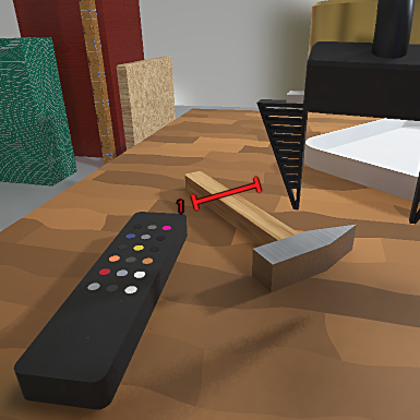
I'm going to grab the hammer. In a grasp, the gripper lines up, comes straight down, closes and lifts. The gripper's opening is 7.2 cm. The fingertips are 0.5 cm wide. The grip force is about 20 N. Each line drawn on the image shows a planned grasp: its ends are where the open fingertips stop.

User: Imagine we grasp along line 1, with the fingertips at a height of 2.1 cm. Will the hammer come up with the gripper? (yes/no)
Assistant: no
